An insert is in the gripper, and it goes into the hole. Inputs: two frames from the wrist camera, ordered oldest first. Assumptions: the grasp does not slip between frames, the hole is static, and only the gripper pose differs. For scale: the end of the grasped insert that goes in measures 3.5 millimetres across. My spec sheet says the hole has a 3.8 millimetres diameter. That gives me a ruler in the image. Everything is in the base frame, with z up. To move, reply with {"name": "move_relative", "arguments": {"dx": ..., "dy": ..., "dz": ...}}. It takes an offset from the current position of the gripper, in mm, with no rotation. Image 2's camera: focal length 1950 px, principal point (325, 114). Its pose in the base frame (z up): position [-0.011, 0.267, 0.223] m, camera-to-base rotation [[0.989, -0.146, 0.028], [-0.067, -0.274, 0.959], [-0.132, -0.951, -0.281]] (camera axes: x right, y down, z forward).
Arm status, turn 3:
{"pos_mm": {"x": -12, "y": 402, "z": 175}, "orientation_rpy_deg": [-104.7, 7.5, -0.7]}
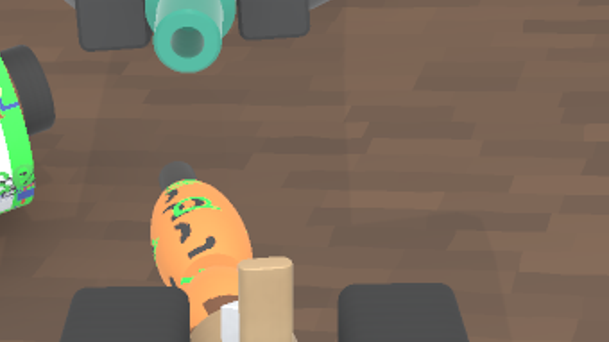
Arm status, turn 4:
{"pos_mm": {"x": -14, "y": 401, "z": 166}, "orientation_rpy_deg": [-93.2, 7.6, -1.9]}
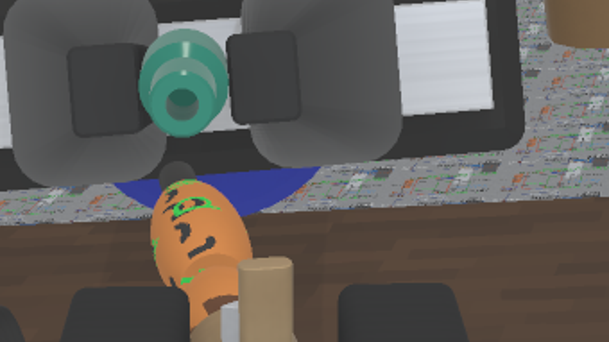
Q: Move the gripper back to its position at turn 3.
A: {"name": "move_relative", "arguments": {"dx": 2, "dy": 1, "dz": 9}}
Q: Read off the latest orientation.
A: [-93.2, 7.6, -1.9]
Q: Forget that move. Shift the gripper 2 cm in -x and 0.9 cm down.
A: {"name": "move_relative", "arguments": {"dx": -20, "dy": 0, "dz": -9}}
